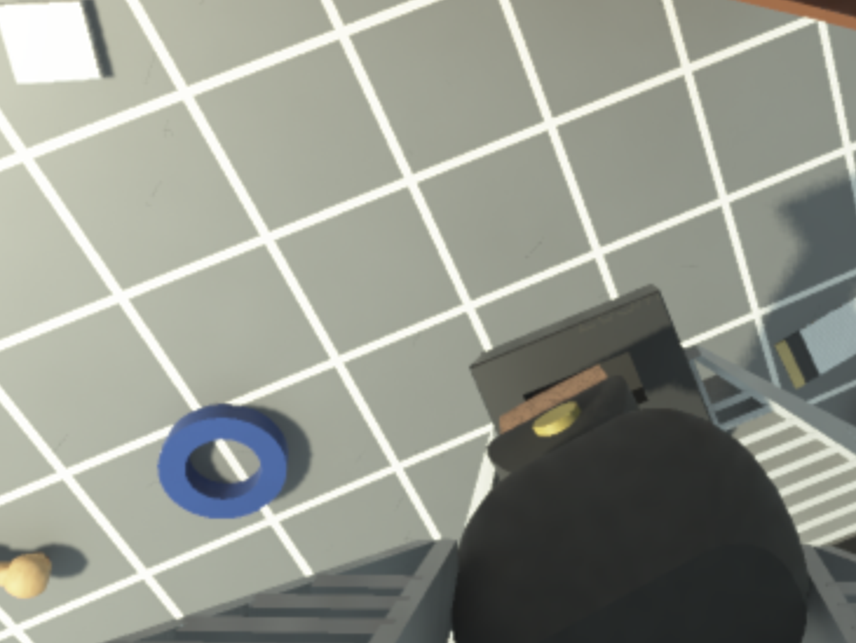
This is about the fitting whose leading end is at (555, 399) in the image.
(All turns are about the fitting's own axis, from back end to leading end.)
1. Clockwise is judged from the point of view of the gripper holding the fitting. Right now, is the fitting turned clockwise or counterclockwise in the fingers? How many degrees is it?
counterclockwise, 27°
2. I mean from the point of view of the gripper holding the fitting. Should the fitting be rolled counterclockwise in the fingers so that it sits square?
no
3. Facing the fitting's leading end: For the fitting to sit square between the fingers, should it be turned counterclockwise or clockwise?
counterclockwise
